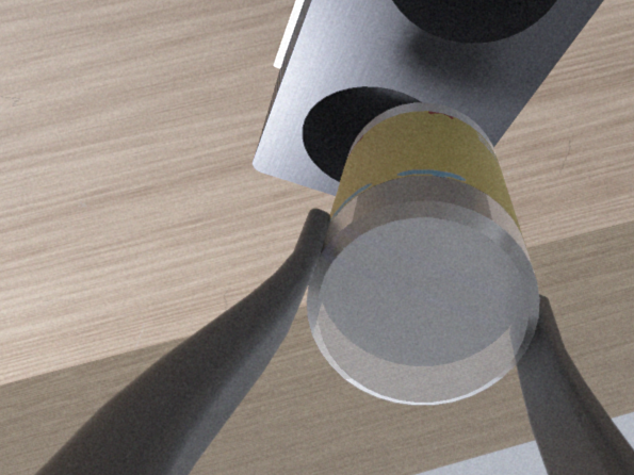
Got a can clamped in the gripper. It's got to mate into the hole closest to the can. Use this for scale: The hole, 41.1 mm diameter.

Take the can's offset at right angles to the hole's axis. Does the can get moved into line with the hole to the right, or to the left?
left
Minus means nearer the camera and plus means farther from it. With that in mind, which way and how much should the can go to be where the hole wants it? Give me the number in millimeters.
+11.1 mm
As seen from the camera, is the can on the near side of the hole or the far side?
near
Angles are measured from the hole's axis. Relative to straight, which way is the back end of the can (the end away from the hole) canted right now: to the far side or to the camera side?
Camera side
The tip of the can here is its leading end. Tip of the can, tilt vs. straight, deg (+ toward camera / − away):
-29°
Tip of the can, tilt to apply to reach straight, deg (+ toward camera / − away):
29°
